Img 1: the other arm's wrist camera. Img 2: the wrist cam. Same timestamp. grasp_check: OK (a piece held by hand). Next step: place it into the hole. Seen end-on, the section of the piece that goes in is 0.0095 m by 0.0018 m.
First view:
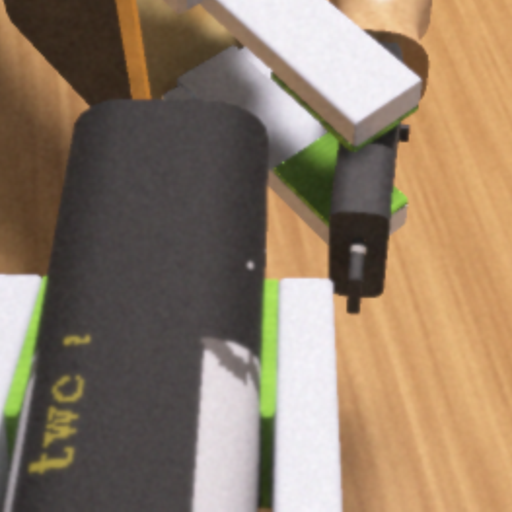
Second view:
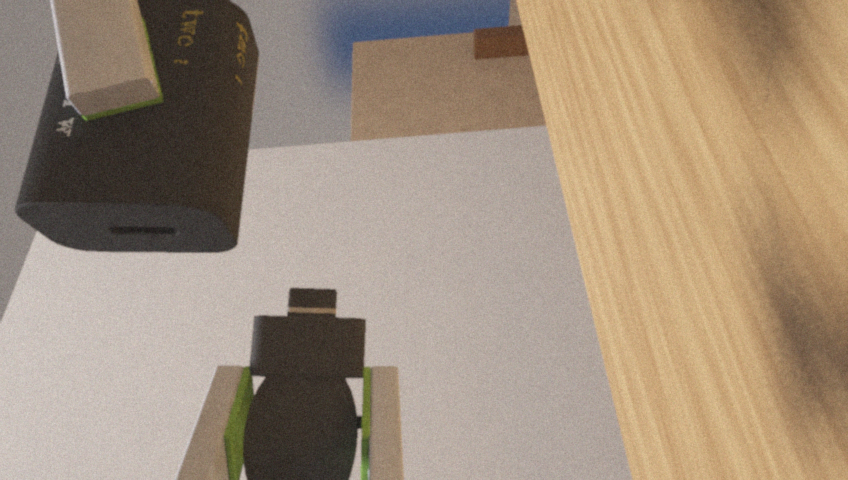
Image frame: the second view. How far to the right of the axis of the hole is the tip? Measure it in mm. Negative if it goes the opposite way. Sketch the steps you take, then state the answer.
Tip at [313, 289], hole at [144, 231]
Gap along the axis ≈ 3.0 mm
Pushed straight in, it lands at [314, 274]
Its miss has a component of 172.4 px to the right
Scale that way ≈ 5.7 px/mm
Offset = 172.4 / 5.7 = 30.2 mm
So: 30.2
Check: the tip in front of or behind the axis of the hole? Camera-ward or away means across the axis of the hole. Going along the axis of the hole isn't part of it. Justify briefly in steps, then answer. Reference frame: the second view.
The second view: tip at [313, 289], hole at [144, 231]
The first view: tip at [353, 297], hole at [176, 199]
Let g be the gap along the axis, d the offset away from the second view's camera, and s the offset to the right in the second view
s ≈ 30.3 mm
In the second view it looks 6.3 mm out along the axis: 0.93 g + 0.36 d - 0.05 s = 6.3
In the first view it looks 24.2 mm across the axis (right is positive): 0.93 d + 0.36 s = 24.2
Solving: g = 2.9 mm, d = 14.3 mm
So: Behind
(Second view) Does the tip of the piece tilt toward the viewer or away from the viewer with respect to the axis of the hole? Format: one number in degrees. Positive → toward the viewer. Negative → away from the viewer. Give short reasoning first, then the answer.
If it were straight, the piece would be seen about 72° from end-on
It's seen about 78° from end-on
Its back end leans 78 - 72 = 6° away from the viewer, so its tip points toward the viewer
So: 6
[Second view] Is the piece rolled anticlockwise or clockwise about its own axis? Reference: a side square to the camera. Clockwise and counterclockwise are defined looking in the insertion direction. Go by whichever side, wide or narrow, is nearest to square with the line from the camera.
Anticlockwise
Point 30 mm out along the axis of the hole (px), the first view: [195, 8]
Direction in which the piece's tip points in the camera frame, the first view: [-0.07, 0.74, -0.67]
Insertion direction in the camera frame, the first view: [0.03, 0.73, -0.68]
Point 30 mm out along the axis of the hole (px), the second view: [109, 419]
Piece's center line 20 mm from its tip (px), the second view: [306, 392]
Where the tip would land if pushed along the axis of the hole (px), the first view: [354, 317]
